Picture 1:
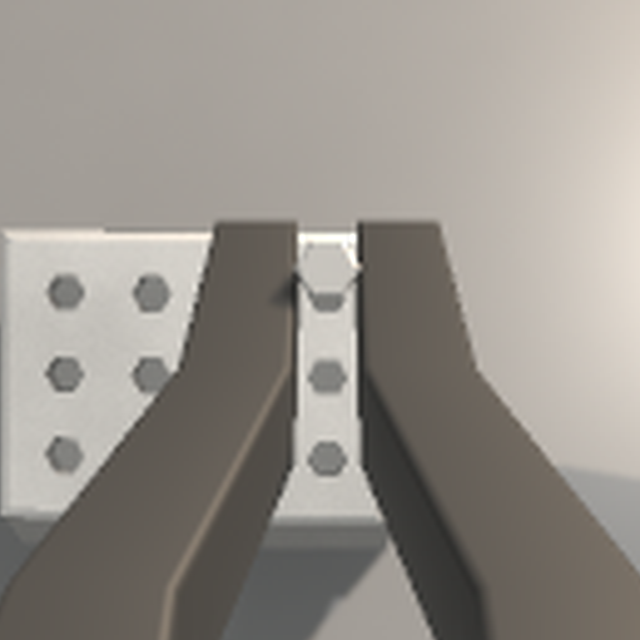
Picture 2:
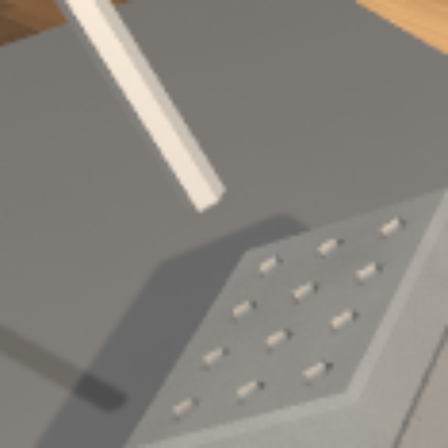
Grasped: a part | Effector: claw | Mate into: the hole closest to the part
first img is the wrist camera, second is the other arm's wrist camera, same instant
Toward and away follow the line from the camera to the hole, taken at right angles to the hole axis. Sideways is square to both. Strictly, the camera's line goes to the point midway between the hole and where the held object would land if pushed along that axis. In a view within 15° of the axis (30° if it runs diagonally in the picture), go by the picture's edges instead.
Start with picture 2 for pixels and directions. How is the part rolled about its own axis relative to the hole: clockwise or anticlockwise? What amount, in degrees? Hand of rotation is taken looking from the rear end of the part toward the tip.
Unclear from this view: probably between 25° clockwise and 5° anticlockwise. I'd look again from closer, or from another side.
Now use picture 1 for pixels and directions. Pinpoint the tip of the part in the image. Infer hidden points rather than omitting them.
(327, 288)
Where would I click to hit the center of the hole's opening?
(327, 294)
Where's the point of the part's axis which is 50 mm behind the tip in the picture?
(327, 275)
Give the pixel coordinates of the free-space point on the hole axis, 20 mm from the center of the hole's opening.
(327, 291)
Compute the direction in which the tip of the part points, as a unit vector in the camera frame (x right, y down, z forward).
[0.00, 0.17, 0.99]
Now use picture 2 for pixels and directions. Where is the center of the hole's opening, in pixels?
(315, 374)
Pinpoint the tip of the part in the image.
(208, 202)
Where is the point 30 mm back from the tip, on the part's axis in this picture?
(100, 29)
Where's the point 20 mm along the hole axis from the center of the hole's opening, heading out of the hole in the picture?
(254, 277)
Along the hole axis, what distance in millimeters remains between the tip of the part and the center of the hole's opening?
34.4 mm
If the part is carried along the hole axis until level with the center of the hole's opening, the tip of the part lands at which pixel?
(315, 374)
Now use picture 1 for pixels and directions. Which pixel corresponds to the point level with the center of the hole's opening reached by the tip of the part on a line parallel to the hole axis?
(327, 294)
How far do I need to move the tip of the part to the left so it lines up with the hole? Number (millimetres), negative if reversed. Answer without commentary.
0.0
